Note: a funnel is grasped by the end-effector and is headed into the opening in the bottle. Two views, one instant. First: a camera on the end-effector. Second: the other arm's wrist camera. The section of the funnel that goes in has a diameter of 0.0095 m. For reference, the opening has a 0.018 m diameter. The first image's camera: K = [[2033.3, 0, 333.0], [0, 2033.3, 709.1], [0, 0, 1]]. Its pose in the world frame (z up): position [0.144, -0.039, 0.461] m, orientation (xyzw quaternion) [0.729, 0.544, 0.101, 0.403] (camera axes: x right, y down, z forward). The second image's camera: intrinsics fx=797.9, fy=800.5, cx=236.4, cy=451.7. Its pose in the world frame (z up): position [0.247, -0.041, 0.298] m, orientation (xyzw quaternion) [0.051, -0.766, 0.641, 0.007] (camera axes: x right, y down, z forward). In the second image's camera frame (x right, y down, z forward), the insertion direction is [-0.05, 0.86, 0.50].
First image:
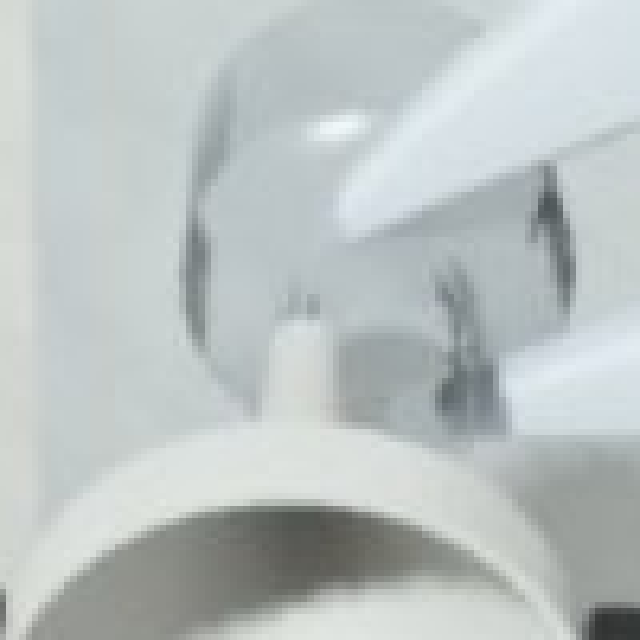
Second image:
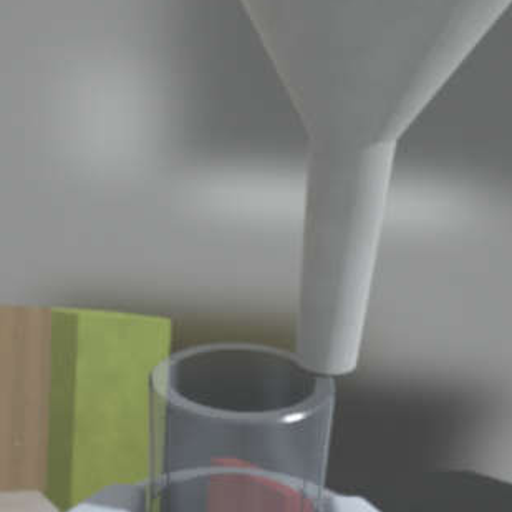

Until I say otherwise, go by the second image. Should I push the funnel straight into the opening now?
No. Shift the funnel 10 mm to the left and 5 mm toward the viewer. Then guide it straight in.
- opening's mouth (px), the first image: (388, 403)
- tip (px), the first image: (306, 349)
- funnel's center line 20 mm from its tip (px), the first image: (302, 448)
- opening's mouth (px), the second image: (242, 378)
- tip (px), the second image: (325, 362)
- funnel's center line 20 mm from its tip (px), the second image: (345, 198)
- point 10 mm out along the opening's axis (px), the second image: (246, 298)
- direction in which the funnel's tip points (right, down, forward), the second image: [-0.06, 0.88, 0.48]
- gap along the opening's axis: 1 mm
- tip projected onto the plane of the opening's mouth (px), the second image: (324, 366)
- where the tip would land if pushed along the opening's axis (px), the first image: (306, 347)

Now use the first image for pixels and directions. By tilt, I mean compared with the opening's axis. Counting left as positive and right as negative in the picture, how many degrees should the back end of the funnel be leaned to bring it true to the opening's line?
-1.7°

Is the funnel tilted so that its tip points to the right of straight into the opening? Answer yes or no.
yes
